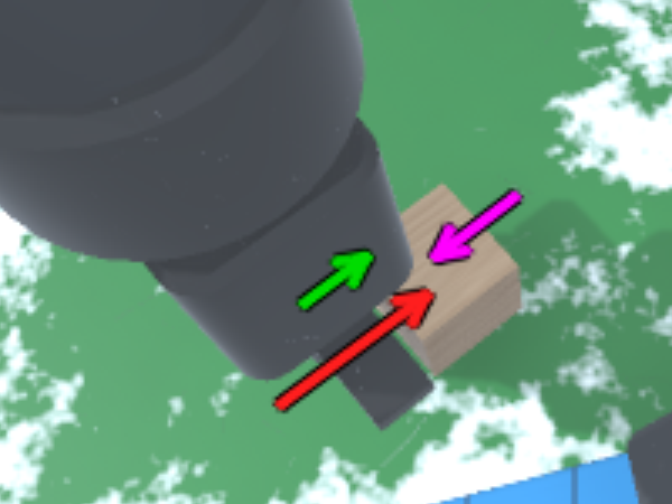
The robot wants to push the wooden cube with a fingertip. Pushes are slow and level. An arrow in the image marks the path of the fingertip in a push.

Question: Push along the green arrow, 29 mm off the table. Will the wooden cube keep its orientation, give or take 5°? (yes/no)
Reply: no
